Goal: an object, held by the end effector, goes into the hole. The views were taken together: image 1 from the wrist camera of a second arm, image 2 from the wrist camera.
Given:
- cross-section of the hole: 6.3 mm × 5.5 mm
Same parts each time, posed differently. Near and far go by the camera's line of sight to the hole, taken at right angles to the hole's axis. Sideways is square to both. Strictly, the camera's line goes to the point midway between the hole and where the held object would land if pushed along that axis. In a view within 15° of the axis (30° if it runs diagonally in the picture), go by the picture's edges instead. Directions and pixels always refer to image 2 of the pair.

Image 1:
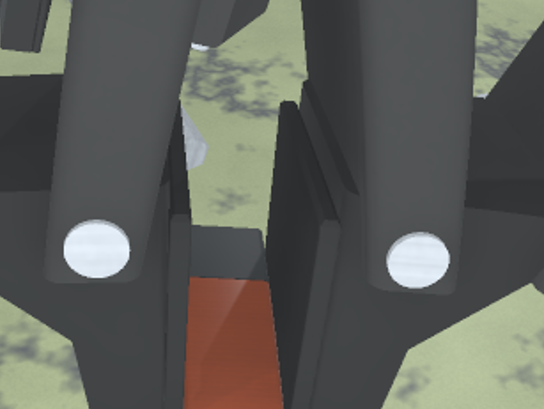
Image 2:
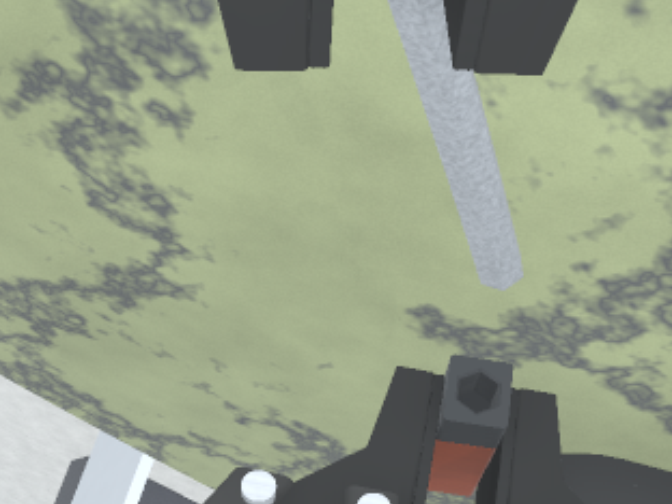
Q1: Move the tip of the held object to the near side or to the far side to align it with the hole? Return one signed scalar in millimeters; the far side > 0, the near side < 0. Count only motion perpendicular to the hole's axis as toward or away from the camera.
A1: -3.6
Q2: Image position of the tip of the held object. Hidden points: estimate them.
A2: [501, 271]

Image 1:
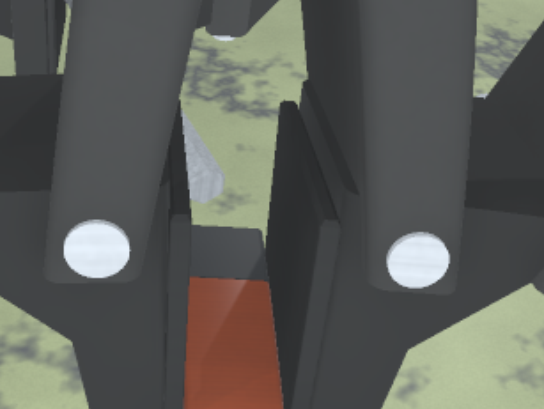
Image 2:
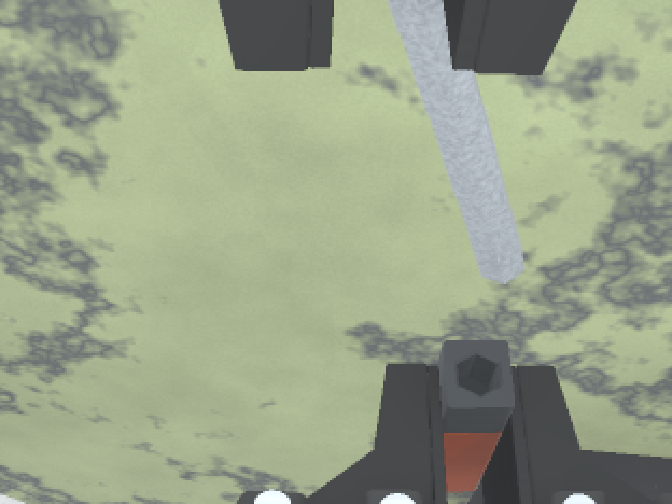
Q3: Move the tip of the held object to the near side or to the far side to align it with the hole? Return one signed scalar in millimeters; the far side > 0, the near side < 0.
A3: -4.4
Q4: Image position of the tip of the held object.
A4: [502, 264]

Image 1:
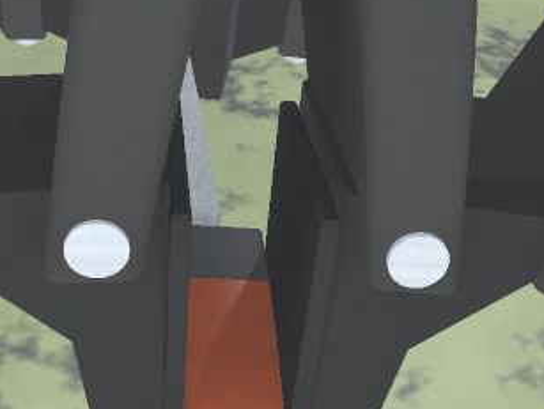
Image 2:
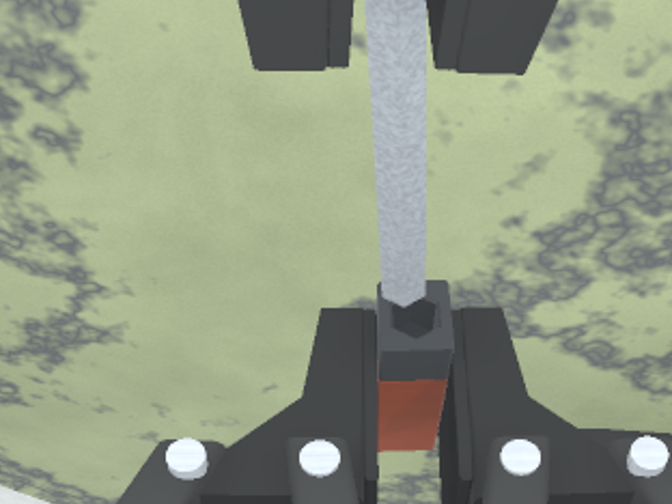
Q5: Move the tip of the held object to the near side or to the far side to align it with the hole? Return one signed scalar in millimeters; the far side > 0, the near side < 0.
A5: -0.1
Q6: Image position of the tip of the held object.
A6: [403, 287]

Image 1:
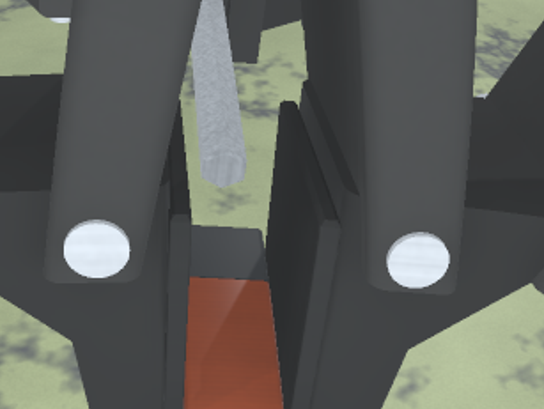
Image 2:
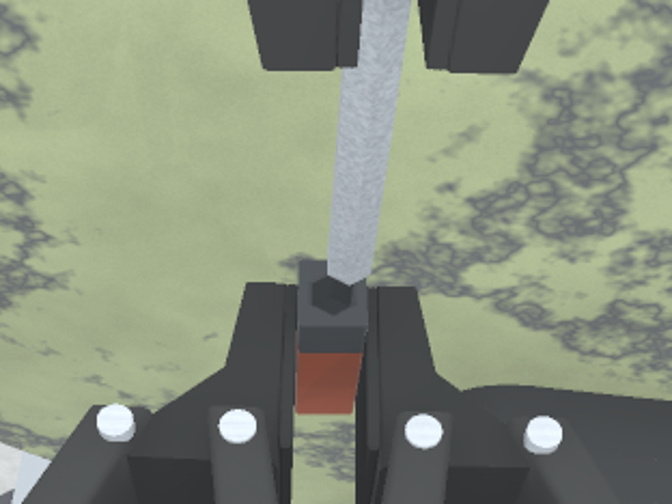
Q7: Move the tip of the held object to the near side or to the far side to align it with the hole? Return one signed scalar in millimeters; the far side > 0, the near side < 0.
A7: 3.0
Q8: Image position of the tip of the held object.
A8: [348, 265]

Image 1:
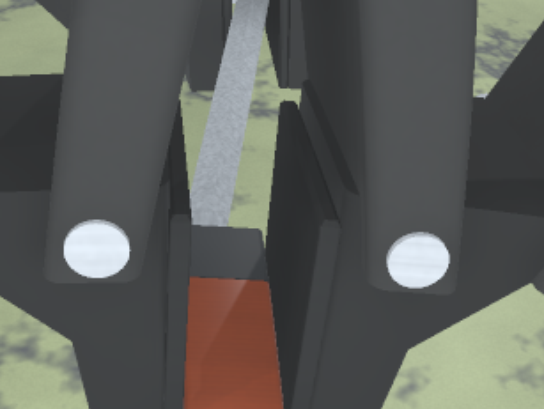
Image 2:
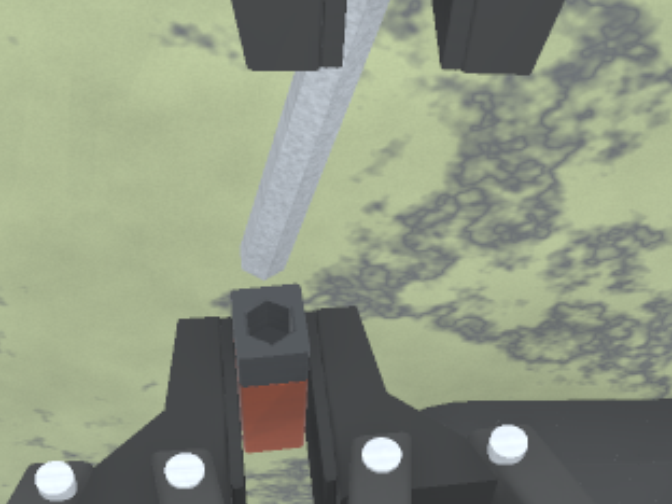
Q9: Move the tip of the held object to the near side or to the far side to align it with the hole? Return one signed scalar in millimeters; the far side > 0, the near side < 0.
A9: -3.1
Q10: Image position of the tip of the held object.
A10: [261, 260]
